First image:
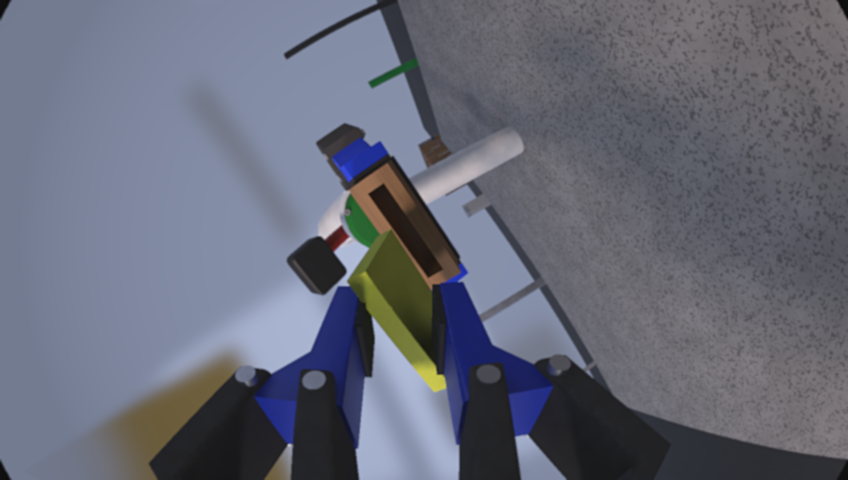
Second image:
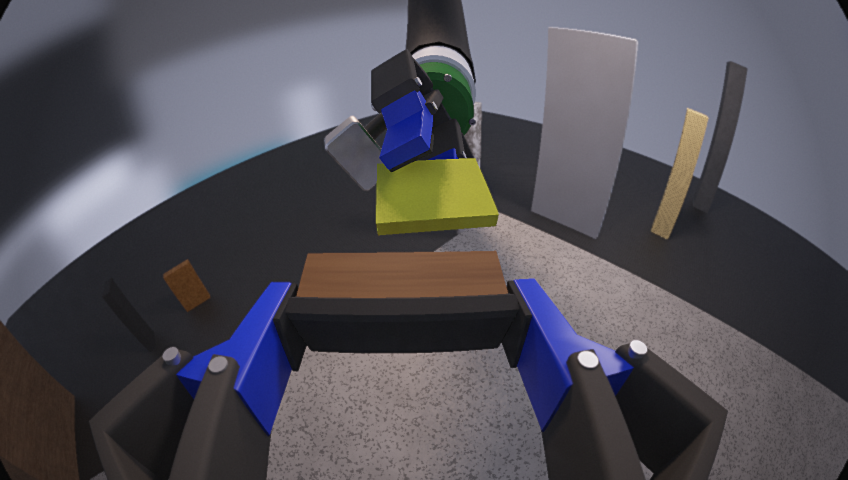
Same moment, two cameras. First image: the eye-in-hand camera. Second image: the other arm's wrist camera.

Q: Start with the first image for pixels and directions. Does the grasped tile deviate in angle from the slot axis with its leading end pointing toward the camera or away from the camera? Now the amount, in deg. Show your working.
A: If it were straight, the grasped tile would be seen about 27° from end-on
It's seen about 26° from end-on
Its tail end leans 27 - 26 = 1° toward the camera, so its leading end points away from the camera
Answer: 1° away
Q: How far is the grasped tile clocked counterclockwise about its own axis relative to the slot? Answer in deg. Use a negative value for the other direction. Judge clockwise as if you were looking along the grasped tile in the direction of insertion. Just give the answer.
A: -2
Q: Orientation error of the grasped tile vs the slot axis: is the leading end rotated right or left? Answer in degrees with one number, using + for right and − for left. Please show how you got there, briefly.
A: Leading end at x=415, y=280
30 mm back along its center line: x=407, y=323
If it were straight, that would be at x=414, y=324
The difference has a component of 7.7 px left
At about 3.3 px/mm, that's 7.7 / 3.3 = 2.3 mm
Its tail end leans asin(2.3 / 30) = 4° that way, so its leading end points right
Answer: 4
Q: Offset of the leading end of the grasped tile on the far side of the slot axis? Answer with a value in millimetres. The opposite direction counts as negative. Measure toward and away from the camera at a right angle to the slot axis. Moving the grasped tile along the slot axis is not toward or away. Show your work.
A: The first image: leading end at x=415, y=280, slot at x=406, y=233
The second image: leading end at x=438, y=225, slot at x=402, y=273
Let g be the gap along the axis, d the offset away from the first image's camera, and s the offset to the right in the first image
s ≈ 5.2 mm
In the first image it looks 17.9 mm out along the axis: 0.31 g + 0.95 d - 0.06 s = 17.9
In the second image it looks 17.5 mm out along the axis: 0.78 g + 0.4 d - 0.48 s = 17.5
Solving: g = 19.0 mm, d = 13.0 mm
Answer: 13.0
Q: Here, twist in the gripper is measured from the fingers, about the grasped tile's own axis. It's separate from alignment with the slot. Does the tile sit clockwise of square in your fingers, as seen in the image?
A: No
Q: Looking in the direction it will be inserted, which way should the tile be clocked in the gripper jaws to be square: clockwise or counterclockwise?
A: Clockwise
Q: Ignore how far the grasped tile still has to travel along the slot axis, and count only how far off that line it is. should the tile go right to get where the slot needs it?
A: no
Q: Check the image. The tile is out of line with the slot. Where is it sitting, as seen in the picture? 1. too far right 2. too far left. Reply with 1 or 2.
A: 1
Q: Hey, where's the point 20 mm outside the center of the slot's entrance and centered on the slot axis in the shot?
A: x=404, y=249
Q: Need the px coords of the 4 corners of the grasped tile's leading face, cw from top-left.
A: x=377, y=236, x=391, y=228, x=450, y=319, x=437, y=325
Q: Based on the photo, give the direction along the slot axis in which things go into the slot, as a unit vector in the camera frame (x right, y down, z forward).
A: [-0.01, -0.33, 0.94]
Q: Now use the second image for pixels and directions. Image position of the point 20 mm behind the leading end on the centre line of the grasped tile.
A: x=432, y=190
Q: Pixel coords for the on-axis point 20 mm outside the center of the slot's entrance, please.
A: x=402, y=231
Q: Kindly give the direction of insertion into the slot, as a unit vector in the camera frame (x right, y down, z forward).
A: [0.05, 0.71, -0.70]
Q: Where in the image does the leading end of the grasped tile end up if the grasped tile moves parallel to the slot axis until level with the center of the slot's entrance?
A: x=443, y=265
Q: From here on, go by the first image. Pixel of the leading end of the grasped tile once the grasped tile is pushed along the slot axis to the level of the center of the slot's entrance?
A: x=416, y=261
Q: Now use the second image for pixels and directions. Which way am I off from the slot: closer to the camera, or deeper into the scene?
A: Closer to the camera.
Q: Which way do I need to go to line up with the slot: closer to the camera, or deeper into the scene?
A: Deeper into the scene.
